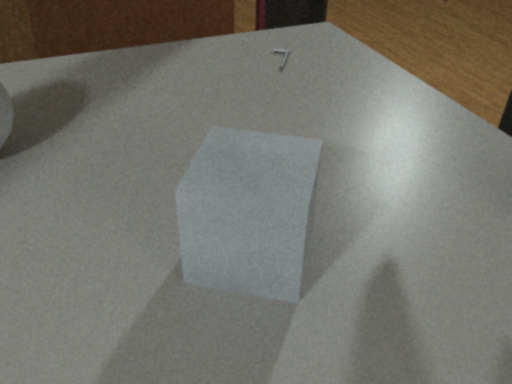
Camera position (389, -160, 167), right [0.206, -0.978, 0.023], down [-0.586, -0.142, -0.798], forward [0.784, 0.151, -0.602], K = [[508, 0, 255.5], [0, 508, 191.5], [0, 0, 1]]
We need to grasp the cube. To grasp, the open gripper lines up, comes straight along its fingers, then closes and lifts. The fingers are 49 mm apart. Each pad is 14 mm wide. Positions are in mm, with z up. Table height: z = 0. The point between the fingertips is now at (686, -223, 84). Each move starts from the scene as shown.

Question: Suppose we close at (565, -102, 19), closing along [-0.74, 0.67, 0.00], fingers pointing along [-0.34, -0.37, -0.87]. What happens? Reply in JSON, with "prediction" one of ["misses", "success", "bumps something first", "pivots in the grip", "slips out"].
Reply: {"prediction": "bumps something first"}

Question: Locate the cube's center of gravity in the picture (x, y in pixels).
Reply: (253, 211)

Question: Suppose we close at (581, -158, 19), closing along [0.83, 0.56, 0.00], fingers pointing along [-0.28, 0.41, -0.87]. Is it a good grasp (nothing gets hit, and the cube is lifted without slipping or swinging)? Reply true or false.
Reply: false
